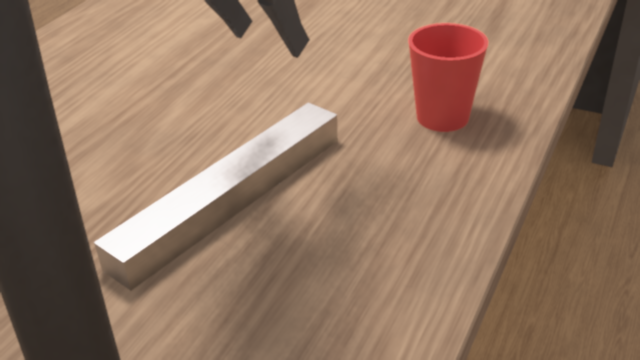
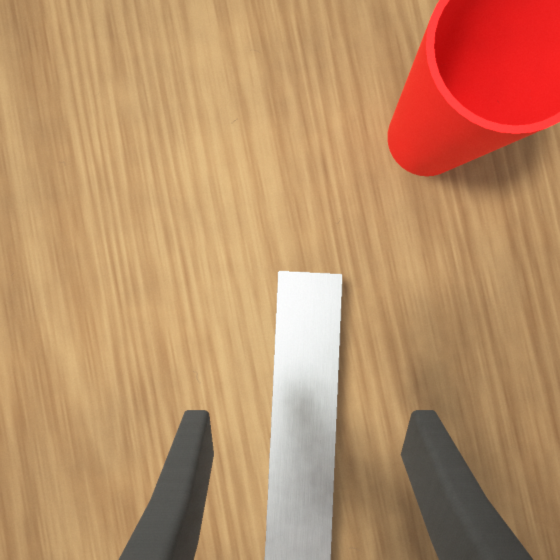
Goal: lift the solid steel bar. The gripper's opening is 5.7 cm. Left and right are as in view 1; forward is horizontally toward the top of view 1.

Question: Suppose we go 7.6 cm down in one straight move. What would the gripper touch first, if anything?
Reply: Nothing
